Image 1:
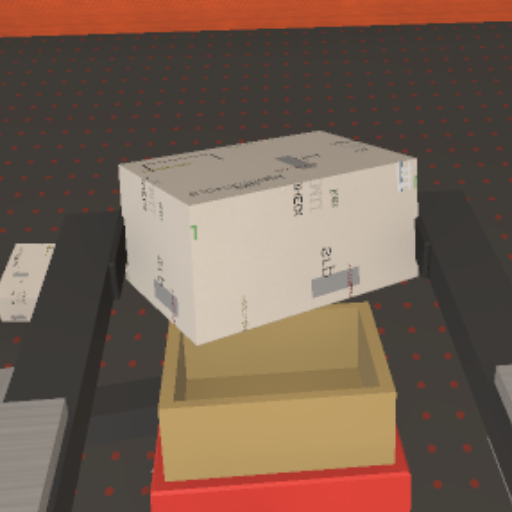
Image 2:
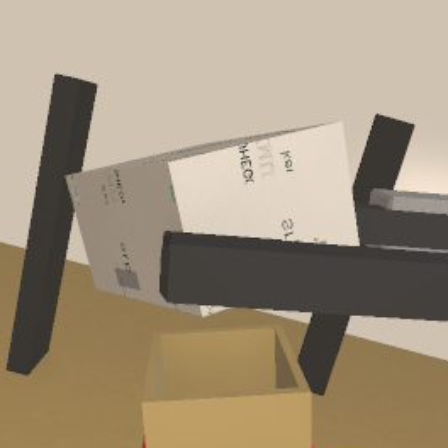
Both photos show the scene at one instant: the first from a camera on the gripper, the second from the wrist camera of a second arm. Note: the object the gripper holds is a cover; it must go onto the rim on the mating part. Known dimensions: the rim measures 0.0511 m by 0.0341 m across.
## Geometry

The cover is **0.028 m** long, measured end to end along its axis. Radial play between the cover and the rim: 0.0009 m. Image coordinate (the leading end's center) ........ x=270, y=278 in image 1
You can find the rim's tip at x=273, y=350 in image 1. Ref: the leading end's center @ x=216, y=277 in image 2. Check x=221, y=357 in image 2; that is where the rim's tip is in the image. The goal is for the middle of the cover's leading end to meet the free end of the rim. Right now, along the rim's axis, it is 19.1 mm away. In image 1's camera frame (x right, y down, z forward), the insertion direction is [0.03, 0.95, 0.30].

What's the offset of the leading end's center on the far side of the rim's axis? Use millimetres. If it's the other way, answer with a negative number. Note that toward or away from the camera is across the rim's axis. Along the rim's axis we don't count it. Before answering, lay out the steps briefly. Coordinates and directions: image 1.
Image 1: leading end at x=270, y=278, rim at x=273, y=350
Image 2: leading end at x=216, y=277, rim at x=221, y=357
Let g be the gap along the axis, d the offset away from image 1's camera, and s the offset to the right in image 1
s ≈ -0.1 mm
In image 1 it looks 15.3 mm out along the axis: 0.8 g + 0.6 d = 15.3
In image 2 it looks -0.1 mm across the axis (right is positive): -1.0 d = -0.1
Solving: g = 19.0 mm, d = 0.1 mm
So: 0.1

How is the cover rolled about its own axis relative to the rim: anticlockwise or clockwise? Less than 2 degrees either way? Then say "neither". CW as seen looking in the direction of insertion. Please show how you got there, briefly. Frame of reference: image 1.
Across its leading end, its midline runs from x=158, y=310 to x=366, y=252
Matched to the rim, that would run from x=149, y=285 to x=389, y=271
So it's rolled about 28° anticlockwise
So: anticlockwise

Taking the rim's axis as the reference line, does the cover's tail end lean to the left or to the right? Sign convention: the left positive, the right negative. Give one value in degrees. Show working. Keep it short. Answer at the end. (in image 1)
Leading end at x=270, y=278
20 mm back along its center line: x=267, y=194
If it were straight, that would be at x=267, y=199
The difference has a component of 0.1 px to the right
At about 4.5 px/mm, that's 0.1 / 4.5 = 0.0 mm
Its tail end leans asin(0.0 / 20) = 0° that way
So: 0

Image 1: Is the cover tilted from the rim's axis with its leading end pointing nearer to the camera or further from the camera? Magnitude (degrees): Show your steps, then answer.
If it were straight, the cover would be seen about 58° from end-on
It's seen about 67° from end-on
Its tail end leans 67 - 58 = 9° further from the camera, so its leading end points nearer to the camera
So: nearer, 9 degrees

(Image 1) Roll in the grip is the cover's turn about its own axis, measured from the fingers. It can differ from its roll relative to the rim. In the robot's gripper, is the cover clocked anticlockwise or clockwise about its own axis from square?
anticlockwise

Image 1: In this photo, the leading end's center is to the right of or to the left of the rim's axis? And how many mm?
left, 0.1 mm
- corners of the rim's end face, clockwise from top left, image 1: x=170, y=314, x=368, y=301, x=396, y=392, x=158, y=409
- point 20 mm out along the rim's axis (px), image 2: x=216, y=273
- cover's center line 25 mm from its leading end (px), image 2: x=192, y=163
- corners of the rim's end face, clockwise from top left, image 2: x=153, y=331, x=280, y=324, x=311, y=392, x=141, y=402
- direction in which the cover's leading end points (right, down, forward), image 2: [0.20, 0.92, 0.34]
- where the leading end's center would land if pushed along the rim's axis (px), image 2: x=220, y=357
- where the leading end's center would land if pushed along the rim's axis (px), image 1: x=273, y=349
